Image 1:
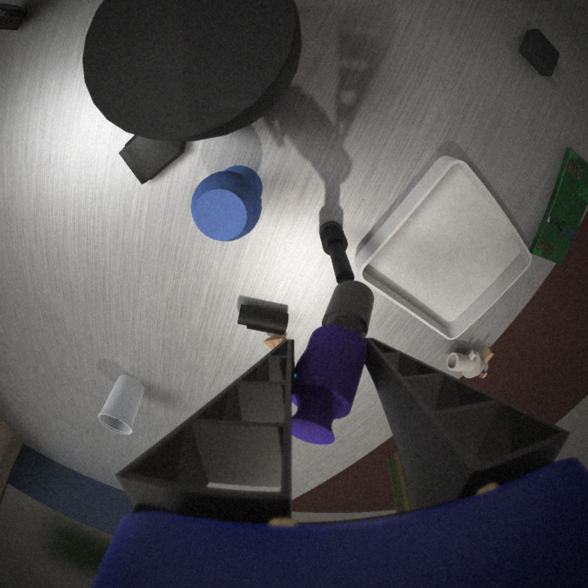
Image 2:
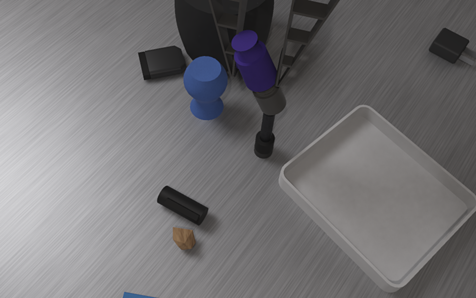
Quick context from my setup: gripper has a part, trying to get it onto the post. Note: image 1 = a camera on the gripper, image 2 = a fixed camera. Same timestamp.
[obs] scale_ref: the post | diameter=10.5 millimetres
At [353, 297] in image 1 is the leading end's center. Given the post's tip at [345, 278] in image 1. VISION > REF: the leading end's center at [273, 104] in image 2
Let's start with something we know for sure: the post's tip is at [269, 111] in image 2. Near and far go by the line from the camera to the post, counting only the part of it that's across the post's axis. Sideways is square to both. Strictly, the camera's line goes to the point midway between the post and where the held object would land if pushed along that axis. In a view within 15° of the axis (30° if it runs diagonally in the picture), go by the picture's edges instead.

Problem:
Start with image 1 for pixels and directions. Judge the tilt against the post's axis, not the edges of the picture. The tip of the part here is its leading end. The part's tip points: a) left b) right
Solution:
b
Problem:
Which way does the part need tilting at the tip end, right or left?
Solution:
Left
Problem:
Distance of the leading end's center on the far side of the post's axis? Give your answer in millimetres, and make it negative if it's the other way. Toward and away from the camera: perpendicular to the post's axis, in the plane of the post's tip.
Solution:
3
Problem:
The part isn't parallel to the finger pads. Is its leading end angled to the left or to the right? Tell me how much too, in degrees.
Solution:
20° right
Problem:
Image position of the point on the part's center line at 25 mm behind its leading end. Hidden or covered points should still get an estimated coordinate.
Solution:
[343, 330]
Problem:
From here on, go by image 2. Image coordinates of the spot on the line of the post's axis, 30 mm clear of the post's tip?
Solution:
[273, 90]
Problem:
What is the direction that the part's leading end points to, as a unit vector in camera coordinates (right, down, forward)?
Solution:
[0.32, 0.48, 0.81]
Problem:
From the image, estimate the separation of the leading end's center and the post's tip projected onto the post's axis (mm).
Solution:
15
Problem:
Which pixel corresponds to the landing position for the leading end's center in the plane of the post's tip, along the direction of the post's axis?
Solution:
[271, 114]
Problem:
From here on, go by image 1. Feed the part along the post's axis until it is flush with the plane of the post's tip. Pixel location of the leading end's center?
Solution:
[348, 281]
